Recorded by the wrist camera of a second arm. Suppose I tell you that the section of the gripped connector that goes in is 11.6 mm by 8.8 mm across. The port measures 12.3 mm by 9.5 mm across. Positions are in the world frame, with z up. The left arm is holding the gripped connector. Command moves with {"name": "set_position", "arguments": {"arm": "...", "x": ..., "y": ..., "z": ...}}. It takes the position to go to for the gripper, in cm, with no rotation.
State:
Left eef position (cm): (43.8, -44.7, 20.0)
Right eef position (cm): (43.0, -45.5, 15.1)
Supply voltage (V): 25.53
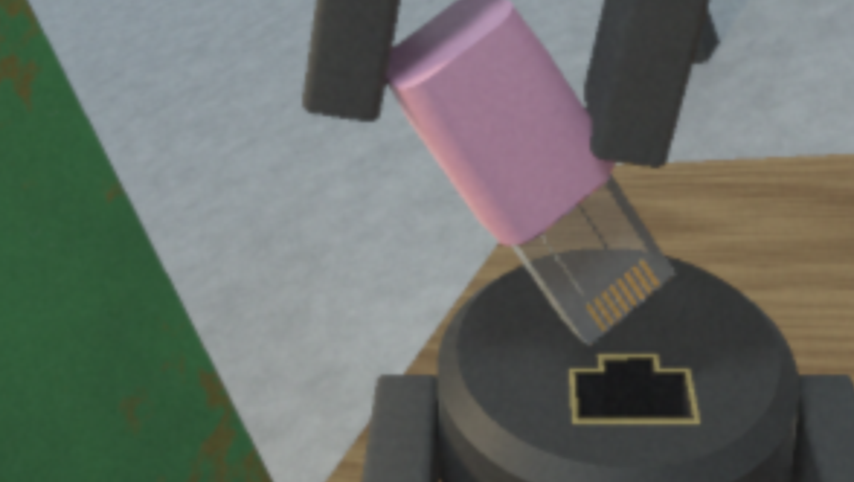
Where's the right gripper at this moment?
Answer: (43.0, -45.5, 15.1)
